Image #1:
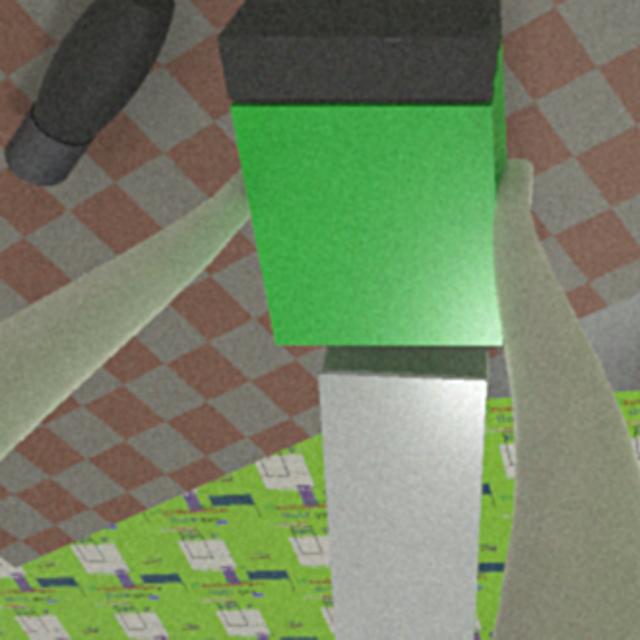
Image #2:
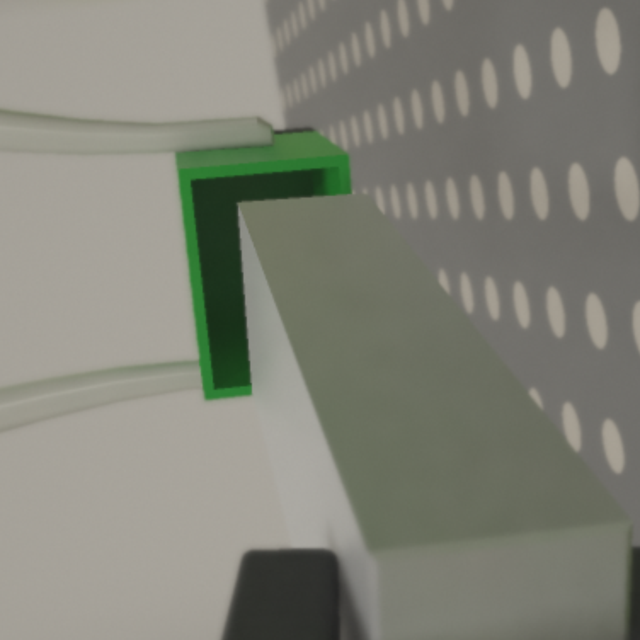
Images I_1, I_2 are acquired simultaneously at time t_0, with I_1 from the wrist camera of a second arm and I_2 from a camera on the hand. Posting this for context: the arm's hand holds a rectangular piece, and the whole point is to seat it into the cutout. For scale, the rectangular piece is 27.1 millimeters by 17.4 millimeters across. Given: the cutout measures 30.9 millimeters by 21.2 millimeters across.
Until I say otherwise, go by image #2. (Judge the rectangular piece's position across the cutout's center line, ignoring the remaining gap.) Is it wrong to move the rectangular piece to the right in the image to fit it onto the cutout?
Yes
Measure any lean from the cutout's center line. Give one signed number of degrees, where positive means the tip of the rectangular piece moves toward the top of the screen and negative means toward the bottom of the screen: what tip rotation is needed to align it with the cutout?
-5
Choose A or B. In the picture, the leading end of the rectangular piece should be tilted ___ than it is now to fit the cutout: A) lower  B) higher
A
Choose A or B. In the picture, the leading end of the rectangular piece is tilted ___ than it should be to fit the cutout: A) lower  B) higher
B
